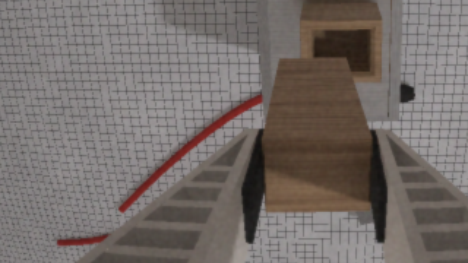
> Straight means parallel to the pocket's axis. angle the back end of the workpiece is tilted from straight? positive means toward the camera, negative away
+7°

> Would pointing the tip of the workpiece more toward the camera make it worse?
No

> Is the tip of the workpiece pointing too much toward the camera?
No

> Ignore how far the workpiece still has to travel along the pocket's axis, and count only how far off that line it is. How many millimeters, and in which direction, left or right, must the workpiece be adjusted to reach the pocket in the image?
11.8 mm, right

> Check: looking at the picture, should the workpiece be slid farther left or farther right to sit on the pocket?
Farther right

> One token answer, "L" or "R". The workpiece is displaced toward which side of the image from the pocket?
L

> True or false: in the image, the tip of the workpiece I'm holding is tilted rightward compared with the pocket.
False

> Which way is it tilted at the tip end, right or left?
left
